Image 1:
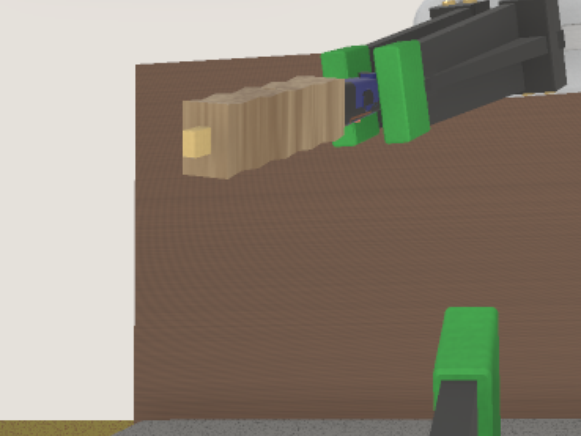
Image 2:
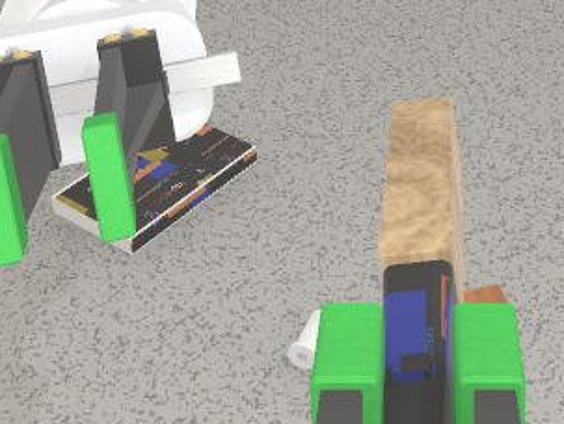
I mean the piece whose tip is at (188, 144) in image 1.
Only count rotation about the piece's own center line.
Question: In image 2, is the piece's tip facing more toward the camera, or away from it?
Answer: Away
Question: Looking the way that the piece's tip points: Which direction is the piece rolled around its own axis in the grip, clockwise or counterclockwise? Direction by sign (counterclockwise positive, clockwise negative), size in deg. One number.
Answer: +8
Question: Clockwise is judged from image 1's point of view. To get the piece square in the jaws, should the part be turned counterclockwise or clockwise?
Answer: Counterclockwise
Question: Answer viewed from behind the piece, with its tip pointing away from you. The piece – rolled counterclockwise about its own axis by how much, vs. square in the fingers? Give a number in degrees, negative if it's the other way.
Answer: +8
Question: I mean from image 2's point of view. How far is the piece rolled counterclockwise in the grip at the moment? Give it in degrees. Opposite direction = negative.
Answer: +8
